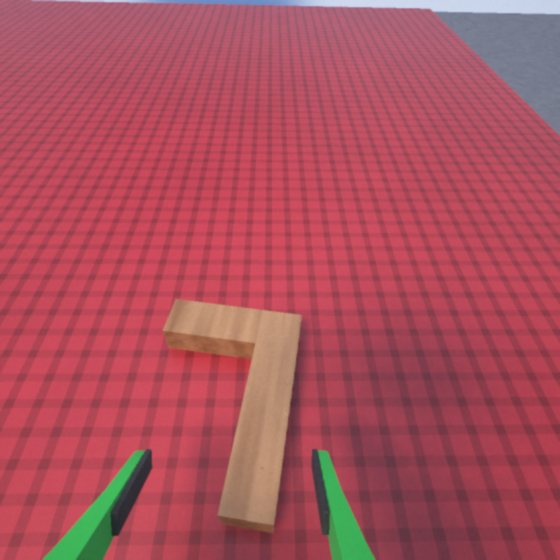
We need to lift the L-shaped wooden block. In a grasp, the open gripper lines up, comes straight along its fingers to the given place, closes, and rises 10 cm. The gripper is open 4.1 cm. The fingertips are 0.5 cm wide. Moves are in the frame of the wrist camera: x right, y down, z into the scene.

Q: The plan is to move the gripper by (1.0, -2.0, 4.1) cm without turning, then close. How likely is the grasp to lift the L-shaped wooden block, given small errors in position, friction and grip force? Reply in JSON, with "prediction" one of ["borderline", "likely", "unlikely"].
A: {"prediction": "unlikely"}
